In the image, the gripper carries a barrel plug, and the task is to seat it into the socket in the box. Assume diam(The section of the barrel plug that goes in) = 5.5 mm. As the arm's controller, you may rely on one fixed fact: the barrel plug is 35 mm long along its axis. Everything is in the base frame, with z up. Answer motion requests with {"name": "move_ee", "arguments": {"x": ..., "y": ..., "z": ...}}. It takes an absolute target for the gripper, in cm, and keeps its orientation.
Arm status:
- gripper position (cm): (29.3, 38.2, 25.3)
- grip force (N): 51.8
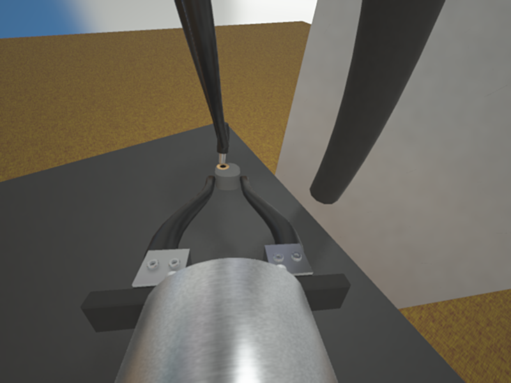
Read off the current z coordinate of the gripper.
25.3 cm
